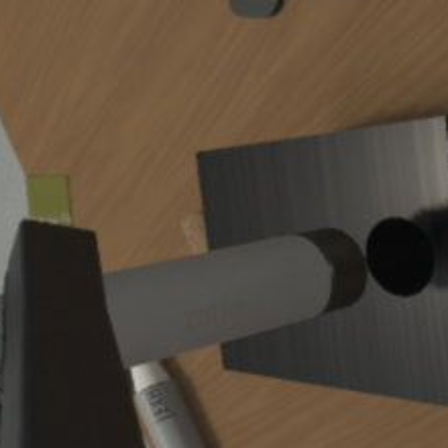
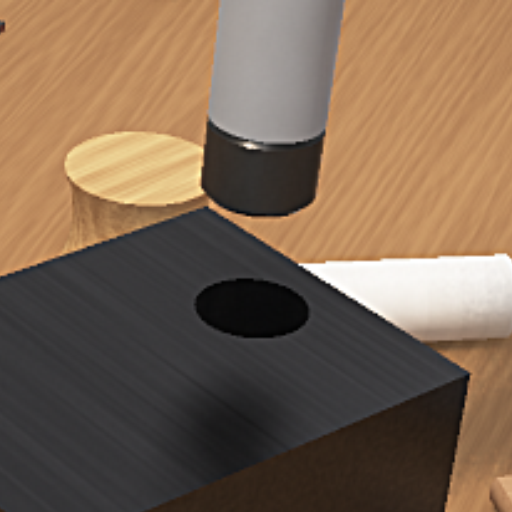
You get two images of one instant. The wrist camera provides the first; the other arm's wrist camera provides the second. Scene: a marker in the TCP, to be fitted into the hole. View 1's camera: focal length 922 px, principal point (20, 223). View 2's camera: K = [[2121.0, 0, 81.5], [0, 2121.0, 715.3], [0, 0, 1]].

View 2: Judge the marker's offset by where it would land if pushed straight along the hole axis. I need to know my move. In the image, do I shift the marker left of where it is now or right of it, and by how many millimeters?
Right of it, 0.9 mm
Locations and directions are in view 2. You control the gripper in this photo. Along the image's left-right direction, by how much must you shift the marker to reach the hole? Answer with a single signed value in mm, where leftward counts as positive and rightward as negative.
-0.9 mm
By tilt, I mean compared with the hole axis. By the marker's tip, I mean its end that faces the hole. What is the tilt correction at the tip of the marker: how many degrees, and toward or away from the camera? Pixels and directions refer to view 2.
1.9° away from the camera
